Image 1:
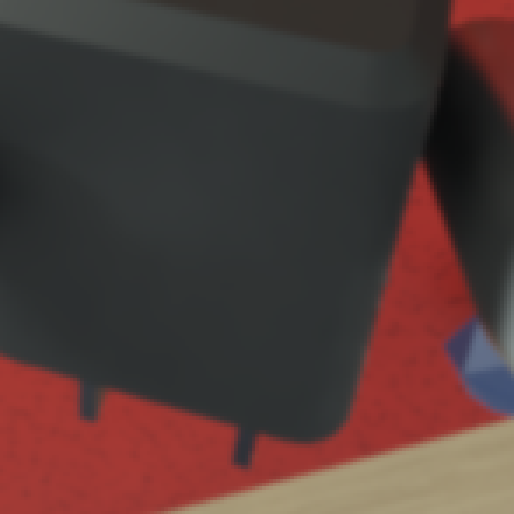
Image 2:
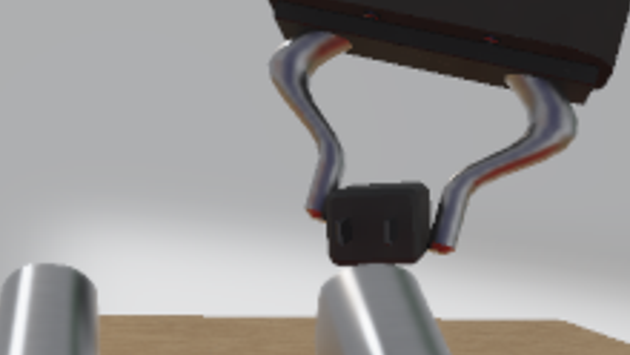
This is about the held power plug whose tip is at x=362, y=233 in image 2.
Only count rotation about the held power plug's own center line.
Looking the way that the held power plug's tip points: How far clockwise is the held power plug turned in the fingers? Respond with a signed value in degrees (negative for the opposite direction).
17
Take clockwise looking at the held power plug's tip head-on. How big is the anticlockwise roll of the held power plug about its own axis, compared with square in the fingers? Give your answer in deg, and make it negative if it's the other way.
17
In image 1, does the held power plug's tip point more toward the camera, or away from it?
away
